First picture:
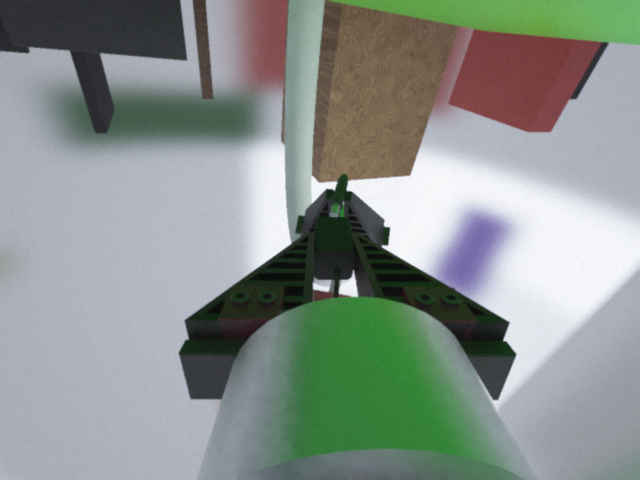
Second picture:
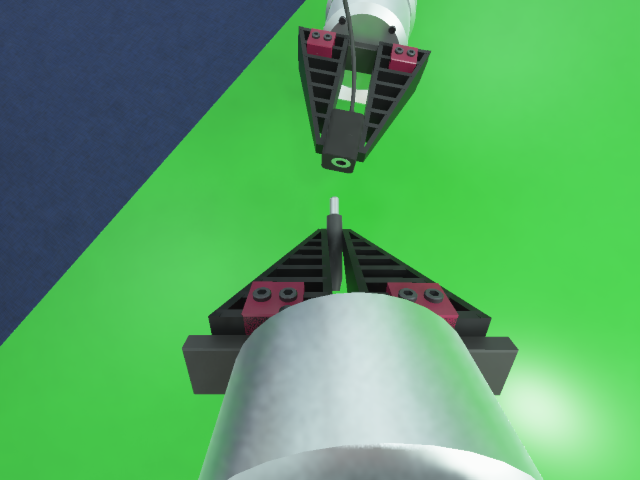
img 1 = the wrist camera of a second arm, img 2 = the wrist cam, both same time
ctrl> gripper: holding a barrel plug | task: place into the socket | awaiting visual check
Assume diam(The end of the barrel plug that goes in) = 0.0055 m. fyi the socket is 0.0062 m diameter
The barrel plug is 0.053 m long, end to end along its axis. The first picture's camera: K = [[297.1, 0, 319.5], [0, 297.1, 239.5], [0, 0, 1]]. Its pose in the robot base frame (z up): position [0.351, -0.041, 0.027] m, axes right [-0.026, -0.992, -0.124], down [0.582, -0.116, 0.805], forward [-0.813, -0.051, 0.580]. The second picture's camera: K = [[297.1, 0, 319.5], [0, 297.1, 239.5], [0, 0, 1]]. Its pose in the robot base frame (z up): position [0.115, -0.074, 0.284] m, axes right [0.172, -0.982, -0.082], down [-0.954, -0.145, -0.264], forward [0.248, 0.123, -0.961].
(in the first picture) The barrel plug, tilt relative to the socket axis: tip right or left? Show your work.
Tip at [333, 215]
50 mm back along its center line: [343, 178]
If it were straight, that would be at [331, 178]
The difference has a component of 12.6 px right
At about 1.28 px/mm, that's 12.6 / 1.28 = 9.8 mm
Its rear end leans asin(9.8 / 50) = 11° that way, so its tip points left
Answer: Left
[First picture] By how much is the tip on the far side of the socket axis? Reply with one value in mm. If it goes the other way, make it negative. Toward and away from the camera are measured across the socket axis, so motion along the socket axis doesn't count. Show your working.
The first picture: tip at [333, 215], socket at [334, 235]
The second picture: tip at [334, 197], socket at [340, 162]
Let g be the gap along the axis, d the offset away from the first picture's camera, and s the offset to the right in the first picture
s ≈ 0.3 mm
In the first picture it looks 13.1 mm out along the axis: 0.63 g - 0.78 d = 13.1
In the second picture it looks 19.7 mm out along the axis: 0.9 g - 0.43 d + 0.04 s = 19.7
Solving: g = 22.6 mm, d = 1.4 mm
Answer: 1.4
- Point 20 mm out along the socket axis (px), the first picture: [333, 215]
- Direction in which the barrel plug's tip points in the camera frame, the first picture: [-0.19, 0.63, -0.75]
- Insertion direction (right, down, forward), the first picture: [0.00, 0.64, -0.77]
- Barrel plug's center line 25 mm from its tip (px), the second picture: [334, 240]
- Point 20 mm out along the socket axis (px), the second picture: [334, 194]
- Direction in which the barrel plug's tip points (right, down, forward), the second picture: [0.01, -0.98, 0.17]
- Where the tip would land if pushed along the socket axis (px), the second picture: [341, 162]
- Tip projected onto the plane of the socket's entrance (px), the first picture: [335, 236]
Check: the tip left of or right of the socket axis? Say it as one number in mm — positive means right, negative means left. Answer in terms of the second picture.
0.4
